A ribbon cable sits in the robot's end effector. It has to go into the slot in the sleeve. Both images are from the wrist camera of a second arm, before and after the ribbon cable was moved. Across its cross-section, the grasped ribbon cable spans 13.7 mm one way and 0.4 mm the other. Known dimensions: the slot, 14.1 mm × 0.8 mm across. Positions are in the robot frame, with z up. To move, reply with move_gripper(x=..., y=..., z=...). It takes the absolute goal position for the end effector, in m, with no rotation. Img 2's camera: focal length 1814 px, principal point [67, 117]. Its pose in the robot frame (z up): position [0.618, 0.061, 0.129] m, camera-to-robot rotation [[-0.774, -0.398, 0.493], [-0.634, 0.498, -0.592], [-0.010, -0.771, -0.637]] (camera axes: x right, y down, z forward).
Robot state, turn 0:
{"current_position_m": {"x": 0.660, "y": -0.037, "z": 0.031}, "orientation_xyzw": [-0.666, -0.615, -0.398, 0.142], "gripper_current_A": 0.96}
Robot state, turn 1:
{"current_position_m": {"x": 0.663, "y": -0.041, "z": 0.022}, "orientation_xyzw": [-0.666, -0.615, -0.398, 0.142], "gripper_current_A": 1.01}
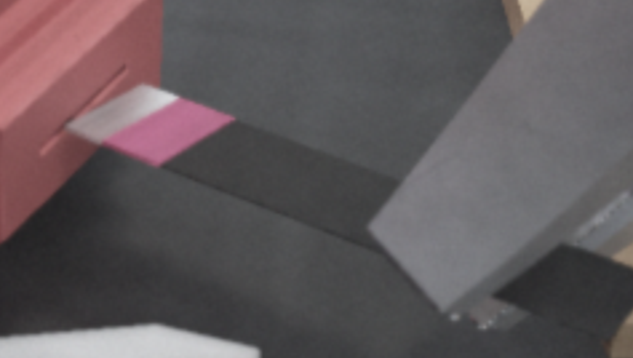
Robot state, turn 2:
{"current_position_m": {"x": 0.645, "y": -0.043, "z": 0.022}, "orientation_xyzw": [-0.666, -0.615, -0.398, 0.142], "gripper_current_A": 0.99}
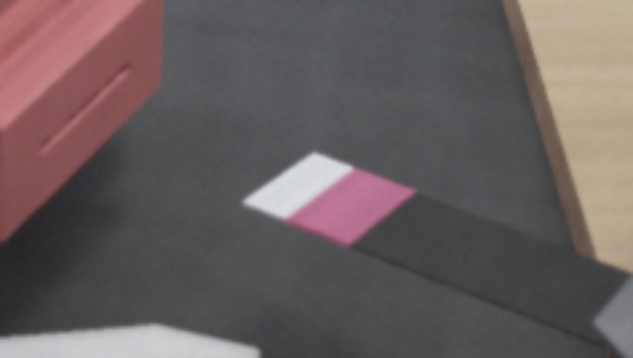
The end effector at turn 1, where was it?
{"x": 0.663, "y": -0.041, "z": 0.022}
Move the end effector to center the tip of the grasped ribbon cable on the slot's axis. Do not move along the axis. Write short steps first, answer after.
Now at {"x": 0.645, "y": -0.043, "z": 0.022}
Move by {"x": 0.000, "y": 0.002, "z": 0.001}
x: 0.645 + 0.000 = 0.645
y: -0.043 + 0.002 = -0.041
z: 0.022 + 0.001 = 0.023
So: move_gripper(x=0.645, y=-0.041, z=0.023)
